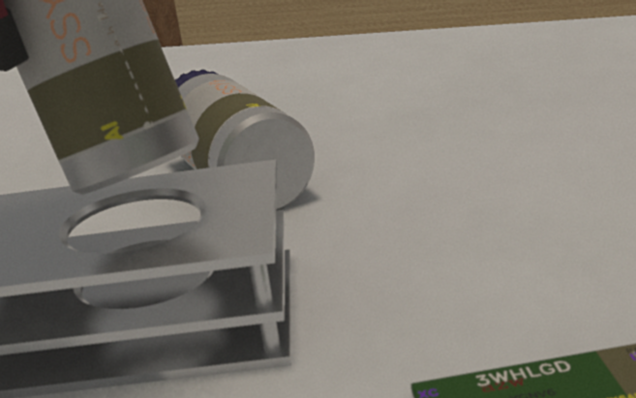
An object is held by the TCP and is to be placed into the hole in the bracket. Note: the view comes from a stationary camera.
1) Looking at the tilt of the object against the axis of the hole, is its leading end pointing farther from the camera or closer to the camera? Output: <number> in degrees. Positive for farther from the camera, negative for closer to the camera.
-18
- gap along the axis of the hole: 18.1 mm
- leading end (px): (138, 170)
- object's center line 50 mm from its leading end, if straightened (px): (101, 7)
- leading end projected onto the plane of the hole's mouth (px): (150, 223)
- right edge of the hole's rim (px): (198, 204)
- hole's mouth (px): (132, 219)
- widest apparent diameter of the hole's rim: 137 px
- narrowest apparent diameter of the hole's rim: 53 px
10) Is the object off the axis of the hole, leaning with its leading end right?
yes
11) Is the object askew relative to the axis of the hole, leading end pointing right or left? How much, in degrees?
right, 10 degrees
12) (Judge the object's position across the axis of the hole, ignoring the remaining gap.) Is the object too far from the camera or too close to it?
Too close to the camera, by 6.7 mm.
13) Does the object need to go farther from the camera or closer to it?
Farther from the camera, by 6.7 mm.
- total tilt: 20 degrees
